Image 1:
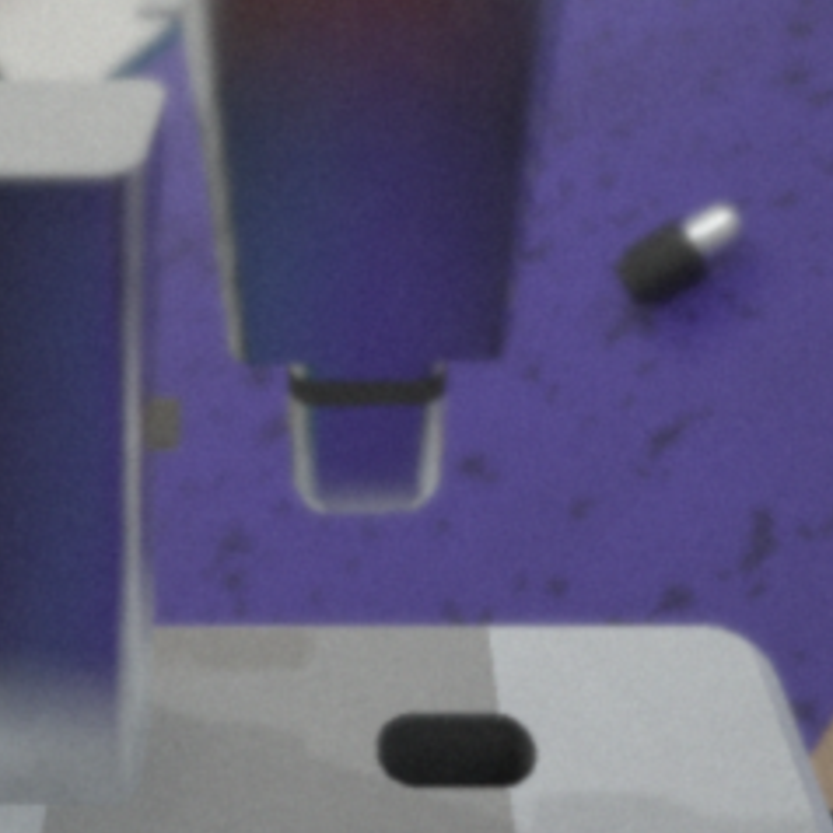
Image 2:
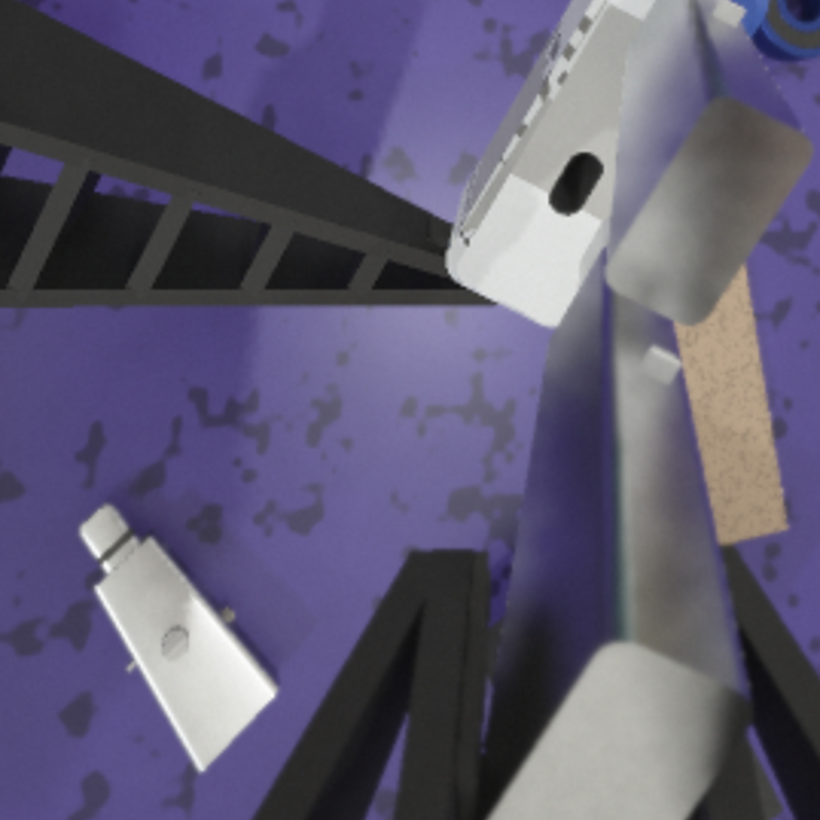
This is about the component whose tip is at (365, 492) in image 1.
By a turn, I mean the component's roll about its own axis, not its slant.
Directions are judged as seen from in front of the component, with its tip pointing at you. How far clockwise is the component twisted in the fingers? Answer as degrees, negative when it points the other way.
-28

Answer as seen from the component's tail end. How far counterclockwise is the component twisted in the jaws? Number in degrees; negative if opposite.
-28

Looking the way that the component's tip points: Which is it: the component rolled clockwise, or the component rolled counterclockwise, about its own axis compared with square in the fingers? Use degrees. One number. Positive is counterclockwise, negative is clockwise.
-28
